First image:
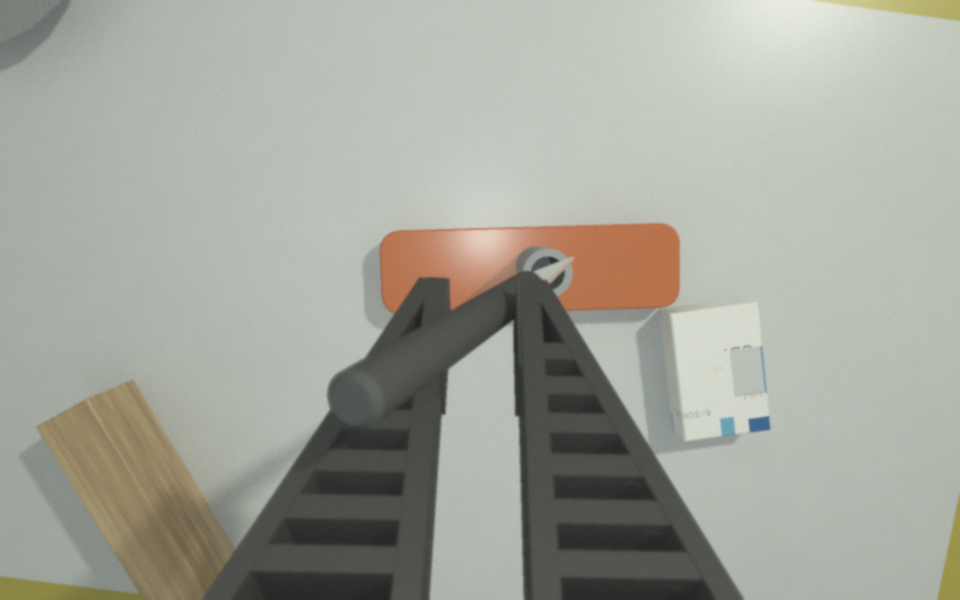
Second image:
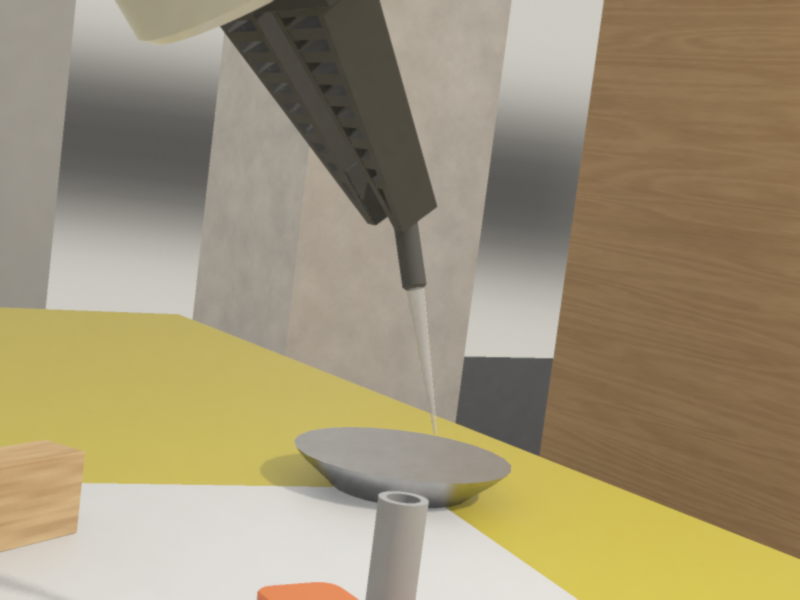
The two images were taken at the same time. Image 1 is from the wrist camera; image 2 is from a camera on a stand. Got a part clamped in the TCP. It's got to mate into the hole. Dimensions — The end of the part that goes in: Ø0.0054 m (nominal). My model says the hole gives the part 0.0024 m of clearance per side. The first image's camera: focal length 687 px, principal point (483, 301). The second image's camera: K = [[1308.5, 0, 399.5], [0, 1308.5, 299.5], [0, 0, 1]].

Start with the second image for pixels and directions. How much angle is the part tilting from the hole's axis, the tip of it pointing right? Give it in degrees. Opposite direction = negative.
+16
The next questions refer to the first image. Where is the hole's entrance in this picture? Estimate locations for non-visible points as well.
(547, 273)
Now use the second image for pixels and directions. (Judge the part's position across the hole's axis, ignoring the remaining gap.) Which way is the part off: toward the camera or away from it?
Toward the camera, 1.0 mm.
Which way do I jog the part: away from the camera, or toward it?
away
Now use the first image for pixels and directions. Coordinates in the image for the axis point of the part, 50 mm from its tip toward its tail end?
(518, 293)
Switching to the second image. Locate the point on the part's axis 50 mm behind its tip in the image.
(411, 264)
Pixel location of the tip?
(435, 433)
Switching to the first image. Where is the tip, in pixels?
(571, 259)
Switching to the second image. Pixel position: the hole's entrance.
(403, 498)
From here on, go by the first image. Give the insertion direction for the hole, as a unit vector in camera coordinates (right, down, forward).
[0.00, -0.10, 1.00]
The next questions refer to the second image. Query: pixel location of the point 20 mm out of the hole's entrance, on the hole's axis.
(412, 431)
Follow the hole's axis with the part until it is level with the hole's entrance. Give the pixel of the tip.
(426, 502)
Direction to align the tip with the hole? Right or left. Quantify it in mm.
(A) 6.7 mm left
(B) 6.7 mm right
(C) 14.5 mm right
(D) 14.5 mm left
A
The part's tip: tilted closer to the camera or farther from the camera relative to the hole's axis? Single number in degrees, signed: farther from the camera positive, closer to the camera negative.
-13
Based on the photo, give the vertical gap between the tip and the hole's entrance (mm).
20.5 mm
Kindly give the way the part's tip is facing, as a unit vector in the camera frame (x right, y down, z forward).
[0.14, 0.98, -0.13]
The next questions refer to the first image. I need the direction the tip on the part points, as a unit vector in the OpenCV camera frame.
[0.33, -0.20, 0.92]
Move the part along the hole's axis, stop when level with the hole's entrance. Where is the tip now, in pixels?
(563, 256)
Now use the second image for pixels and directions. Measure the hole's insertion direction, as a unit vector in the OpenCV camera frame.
[-0.13, 0.99, 0.11]
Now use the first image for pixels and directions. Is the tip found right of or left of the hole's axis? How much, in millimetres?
right, 4.5 mm
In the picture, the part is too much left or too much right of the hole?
Too much right
